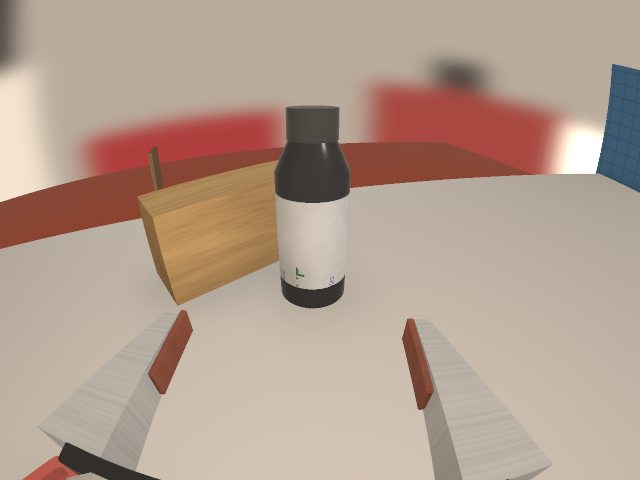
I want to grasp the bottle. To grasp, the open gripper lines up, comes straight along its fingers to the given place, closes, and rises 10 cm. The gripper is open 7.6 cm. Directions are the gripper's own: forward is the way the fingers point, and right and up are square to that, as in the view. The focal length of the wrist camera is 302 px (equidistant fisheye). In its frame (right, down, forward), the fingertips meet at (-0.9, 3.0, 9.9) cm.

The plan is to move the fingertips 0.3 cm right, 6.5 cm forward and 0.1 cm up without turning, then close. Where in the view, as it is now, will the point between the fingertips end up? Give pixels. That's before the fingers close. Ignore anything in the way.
(311, 235)

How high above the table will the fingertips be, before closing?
5.2 cm

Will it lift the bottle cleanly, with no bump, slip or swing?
No
